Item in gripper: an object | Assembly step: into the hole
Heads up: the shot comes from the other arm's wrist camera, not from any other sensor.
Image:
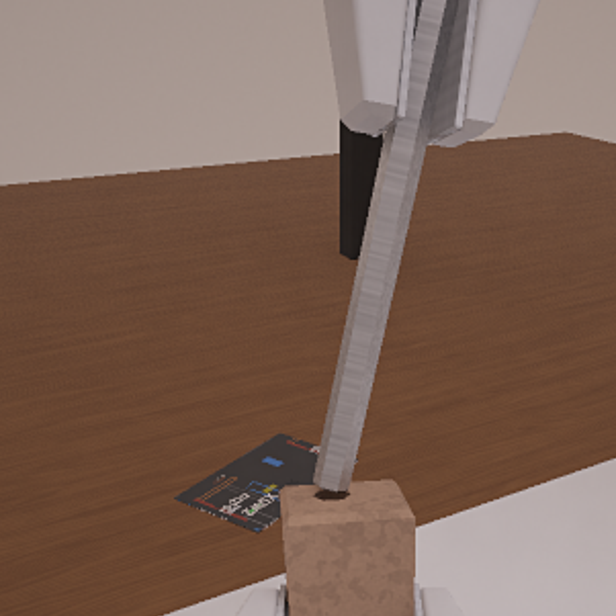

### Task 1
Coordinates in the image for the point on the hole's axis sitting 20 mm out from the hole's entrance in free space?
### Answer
(326, 380)

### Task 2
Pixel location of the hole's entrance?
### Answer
(331, 494)

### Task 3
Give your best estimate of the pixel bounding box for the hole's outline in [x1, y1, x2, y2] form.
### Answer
[313, 488, 350, 500]

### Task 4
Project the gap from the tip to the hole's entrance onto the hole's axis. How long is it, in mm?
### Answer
0.8 mm

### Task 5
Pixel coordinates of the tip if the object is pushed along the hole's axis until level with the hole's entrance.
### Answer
(330, 492)

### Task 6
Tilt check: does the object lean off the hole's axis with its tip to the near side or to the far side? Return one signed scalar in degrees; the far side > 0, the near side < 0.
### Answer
-4

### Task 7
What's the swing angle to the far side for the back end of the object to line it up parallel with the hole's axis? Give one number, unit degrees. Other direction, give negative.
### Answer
-4

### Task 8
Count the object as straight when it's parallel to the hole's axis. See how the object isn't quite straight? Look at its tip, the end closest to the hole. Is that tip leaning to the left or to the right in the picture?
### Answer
Left

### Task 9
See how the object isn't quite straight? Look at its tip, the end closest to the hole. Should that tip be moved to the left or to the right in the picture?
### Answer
Right

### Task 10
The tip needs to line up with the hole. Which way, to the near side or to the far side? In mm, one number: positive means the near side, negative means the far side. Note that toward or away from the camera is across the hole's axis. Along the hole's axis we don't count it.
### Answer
1.5

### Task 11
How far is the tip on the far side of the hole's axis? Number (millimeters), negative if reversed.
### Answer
1.5

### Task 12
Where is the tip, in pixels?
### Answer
(330, 487)

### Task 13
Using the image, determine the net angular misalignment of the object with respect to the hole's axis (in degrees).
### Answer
15
